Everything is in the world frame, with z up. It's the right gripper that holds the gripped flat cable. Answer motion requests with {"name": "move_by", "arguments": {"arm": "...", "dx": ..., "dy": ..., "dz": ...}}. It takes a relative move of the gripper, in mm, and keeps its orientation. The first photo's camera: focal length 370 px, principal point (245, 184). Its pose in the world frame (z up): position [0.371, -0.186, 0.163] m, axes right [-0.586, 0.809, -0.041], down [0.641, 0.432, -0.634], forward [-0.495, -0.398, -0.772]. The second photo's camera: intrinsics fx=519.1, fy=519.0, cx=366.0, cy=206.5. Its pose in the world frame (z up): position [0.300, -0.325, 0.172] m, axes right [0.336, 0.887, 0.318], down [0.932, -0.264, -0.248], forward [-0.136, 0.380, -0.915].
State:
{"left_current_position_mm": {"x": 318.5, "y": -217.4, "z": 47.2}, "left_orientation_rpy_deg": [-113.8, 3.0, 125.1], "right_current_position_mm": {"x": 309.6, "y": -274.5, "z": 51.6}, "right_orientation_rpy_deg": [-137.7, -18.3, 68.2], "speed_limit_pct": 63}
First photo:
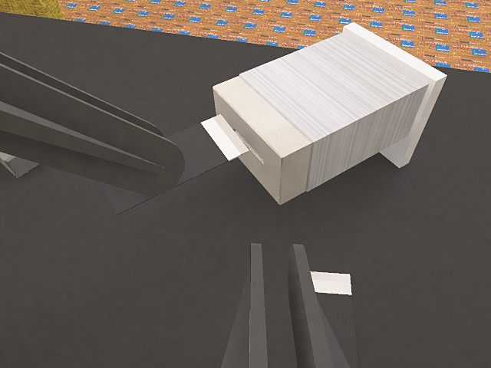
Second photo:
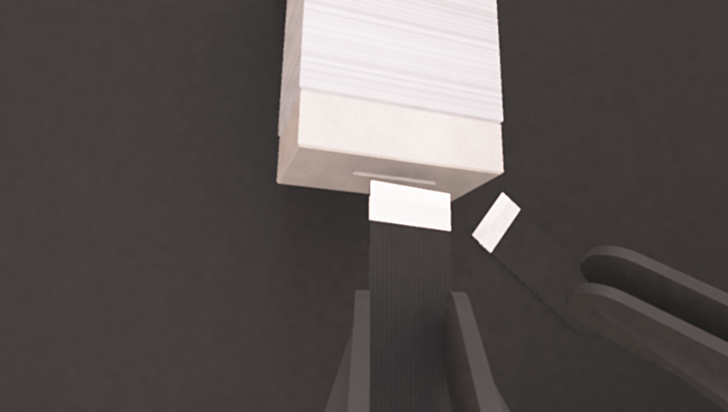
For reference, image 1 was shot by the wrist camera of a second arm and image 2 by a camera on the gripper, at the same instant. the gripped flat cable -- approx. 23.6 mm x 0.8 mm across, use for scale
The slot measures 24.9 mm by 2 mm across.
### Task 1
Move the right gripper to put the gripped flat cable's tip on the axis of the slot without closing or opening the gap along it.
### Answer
{"name": "move_by", "arguments": {"arm": "right", "dx": 0.1, "dy": 0.3, "dz": -11.1}}
